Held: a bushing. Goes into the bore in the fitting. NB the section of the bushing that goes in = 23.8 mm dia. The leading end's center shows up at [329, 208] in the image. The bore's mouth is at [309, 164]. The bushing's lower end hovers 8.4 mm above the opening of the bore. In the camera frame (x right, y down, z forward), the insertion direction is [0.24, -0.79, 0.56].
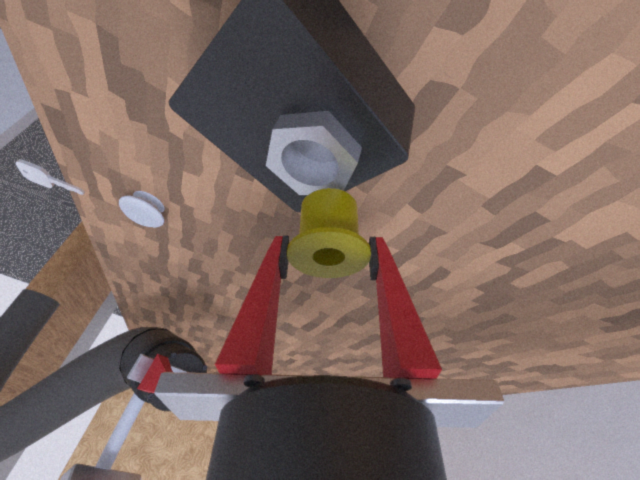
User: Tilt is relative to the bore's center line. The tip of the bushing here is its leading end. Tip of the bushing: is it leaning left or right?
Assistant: Left.
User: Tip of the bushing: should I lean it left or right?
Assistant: Right.
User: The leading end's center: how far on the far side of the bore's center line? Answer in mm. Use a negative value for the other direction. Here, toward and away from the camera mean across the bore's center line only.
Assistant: 12.1
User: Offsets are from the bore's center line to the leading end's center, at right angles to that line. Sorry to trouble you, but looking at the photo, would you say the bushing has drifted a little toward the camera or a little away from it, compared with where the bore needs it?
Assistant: away
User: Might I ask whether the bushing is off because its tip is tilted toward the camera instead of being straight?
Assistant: No
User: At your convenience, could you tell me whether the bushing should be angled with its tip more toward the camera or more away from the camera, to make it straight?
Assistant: Toward
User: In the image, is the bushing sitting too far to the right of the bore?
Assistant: Yes
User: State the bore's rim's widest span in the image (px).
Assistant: 59 px
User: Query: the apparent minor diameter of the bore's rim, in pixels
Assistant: 43 px
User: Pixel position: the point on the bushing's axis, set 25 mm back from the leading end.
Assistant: [328, 256]
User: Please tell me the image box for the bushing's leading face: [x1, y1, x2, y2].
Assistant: [301, 188, 357, 225]
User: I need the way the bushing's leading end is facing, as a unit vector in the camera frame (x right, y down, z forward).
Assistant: [0.03, -0.81, 0.59]
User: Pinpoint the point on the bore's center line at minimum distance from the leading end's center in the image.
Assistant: [304, 178]
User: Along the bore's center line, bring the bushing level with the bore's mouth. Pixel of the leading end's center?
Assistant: [333, 194]
